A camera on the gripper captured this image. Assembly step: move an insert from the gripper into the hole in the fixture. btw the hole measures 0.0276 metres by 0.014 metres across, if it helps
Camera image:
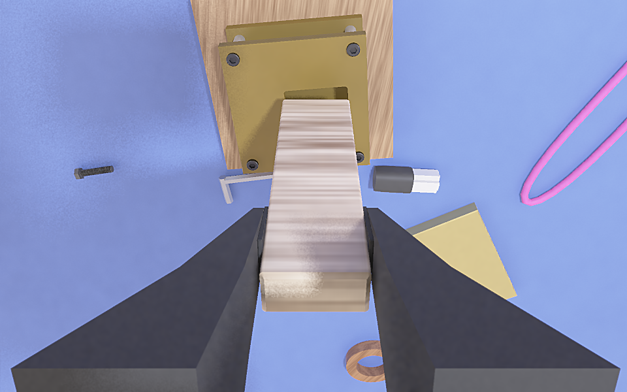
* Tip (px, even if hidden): [316, 113]
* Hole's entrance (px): [316, 103]
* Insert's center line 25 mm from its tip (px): [315, 142]
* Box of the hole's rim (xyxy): [283, 86, 349, 120]
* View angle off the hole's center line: 26 deg
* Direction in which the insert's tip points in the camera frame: [0.00, -0.54, 0.84]
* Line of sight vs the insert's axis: 25 deg
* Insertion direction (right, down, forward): [0.00, -0.58, 0.82]
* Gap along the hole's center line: 14.4 mm
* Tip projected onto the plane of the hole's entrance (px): [316, 98]
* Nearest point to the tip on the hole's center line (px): [316, 119]
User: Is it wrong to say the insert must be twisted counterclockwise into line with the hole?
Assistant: No
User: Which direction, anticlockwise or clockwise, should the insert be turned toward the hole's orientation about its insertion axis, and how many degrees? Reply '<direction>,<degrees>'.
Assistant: anticlockwise,5
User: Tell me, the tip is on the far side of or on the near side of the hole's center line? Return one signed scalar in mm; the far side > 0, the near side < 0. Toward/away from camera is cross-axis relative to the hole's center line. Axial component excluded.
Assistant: -2.5
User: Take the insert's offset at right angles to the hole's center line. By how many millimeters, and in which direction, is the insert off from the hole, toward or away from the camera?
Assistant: 2.5 mm toward the camera
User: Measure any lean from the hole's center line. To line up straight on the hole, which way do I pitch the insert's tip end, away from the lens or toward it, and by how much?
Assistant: Toward the lens, 2°
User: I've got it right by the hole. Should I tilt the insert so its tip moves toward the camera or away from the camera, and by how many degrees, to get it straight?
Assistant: Tip toward the camera, 2°
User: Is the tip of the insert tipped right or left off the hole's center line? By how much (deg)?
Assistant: 0 deg
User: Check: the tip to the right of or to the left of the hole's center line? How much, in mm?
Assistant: Left, 0.3 mm
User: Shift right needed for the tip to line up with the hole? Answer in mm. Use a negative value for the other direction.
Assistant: 0.3
